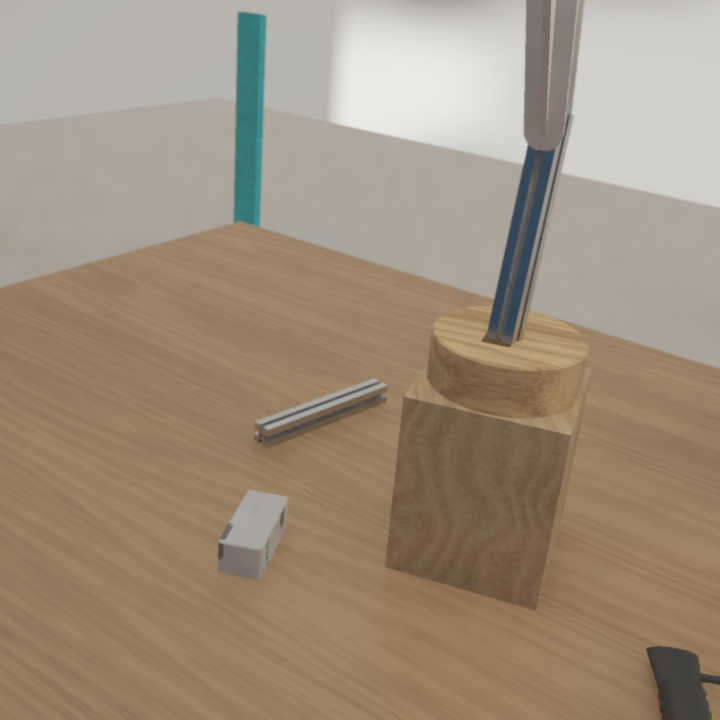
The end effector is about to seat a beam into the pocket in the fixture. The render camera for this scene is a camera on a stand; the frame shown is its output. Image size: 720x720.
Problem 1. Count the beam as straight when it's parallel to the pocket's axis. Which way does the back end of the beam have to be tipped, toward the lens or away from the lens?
Toward the lens
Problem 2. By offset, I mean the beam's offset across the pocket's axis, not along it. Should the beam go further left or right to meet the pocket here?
left
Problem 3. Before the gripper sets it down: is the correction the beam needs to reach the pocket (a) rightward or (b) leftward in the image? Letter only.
b
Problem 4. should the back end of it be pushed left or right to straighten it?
left
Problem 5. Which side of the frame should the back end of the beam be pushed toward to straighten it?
Left
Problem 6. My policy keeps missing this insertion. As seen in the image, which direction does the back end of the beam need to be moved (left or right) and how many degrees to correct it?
Left, 4 degrees
